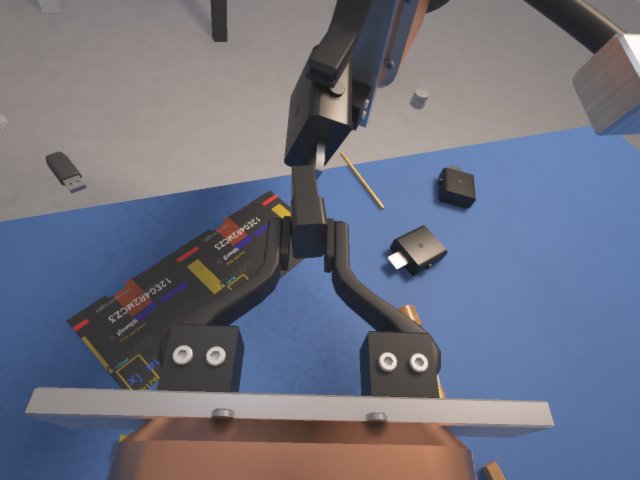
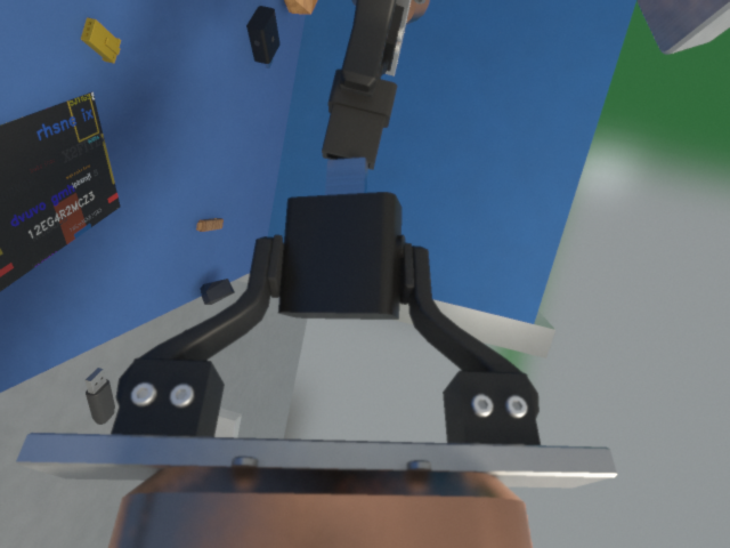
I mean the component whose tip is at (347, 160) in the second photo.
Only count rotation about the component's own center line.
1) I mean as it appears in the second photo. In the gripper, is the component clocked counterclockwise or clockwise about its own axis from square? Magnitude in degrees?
counterclockwise, 19°
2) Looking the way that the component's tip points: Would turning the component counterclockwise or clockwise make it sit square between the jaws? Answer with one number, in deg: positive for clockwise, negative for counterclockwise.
19
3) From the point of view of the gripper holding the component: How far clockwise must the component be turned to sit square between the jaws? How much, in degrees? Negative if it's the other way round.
19
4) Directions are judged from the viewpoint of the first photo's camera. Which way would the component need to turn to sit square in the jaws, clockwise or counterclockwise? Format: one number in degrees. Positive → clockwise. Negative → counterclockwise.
-19
